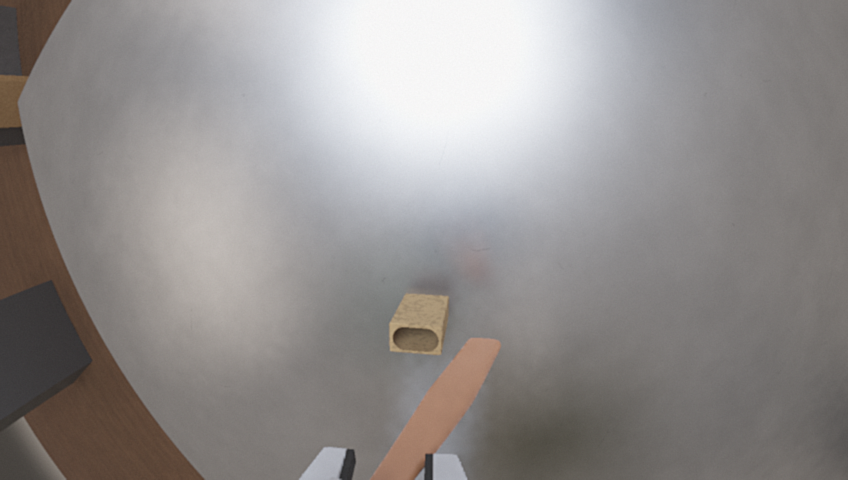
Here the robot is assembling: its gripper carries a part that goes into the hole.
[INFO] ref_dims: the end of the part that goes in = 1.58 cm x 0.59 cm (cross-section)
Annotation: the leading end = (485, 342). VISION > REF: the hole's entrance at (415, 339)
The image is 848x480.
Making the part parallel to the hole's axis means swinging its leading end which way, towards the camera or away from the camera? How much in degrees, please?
towards, 6 degrees
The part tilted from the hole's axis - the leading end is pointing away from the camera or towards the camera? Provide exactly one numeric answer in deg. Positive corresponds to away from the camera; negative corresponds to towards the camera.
6
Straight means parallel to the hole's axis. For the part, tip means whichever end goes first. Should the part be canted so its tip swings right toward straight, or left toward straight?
Left
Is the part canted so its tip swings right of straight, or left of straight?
Right
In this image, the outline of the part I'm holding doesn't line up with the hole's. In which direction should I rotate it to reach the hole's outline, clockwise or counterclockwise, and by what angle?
Clockwise, 4°.
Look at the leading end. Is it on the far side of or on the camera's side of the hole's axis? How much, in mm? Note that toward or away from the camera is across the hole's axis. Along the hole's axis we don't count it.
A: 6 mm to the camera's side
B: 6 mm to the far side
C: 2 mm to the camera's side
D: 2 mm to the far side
A
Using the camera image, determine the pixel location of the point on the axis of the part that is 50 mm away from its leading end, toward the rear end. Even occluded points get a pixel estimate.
(456, 386)
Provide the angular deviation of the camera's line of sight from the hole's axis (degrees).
28 degrees
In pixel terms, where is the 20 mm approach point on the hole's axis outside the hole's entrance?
(408, 359)
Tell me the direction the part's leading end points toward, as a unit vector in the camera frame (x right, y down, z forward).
[0.34, -0.08, 0.94]
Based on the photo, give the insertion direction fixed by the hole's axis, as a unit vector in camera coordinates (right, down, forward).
[0.12, -0.22, 0.97]
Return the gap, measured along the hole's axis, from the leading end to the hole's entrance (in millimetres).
3 mm
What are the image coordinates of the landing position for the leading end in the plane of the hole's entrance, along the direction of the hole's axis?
(485, 339)
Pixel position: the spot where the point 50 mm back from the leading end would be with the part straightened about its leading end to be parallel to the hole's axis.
(487, 405)
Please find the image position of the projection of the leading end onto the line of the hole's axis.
(414, 342)
